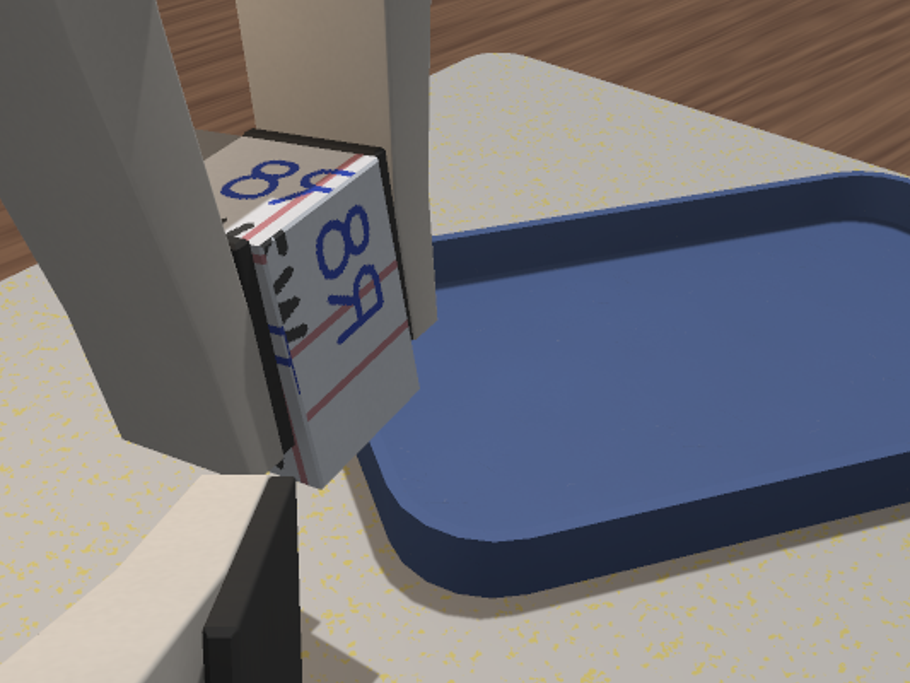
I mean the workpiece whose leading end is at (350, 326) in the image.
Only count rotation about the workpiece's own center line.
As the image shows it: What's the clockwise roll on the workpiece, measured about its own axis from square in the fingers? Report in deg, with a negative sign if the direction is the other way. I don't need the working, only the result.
-2
